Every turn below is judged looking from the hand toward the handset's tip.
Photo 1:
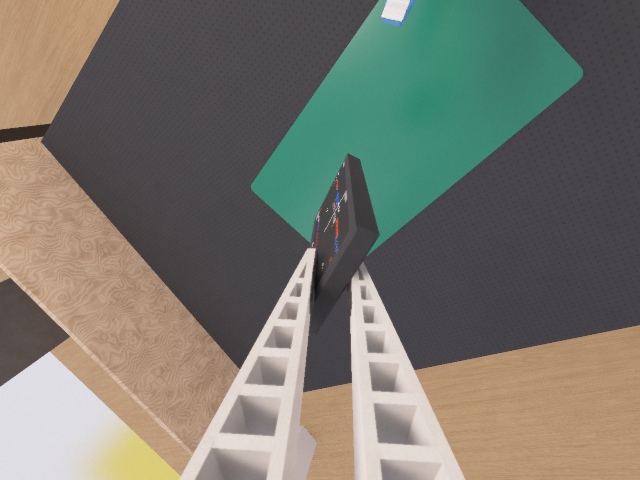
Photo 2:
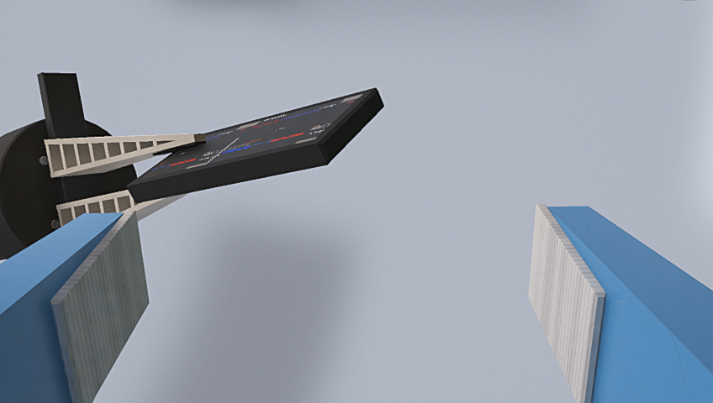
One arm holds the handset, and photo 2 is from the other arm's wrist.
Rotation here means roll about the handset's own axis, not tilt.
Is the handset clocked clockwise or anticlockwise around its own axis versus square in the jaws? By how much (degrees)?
Clockwise, 24°

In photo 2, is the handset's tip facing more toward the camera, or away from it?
Toward

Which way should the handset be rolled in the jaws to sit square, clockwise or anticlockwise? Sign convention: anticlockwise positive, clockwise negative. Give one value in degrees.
+24
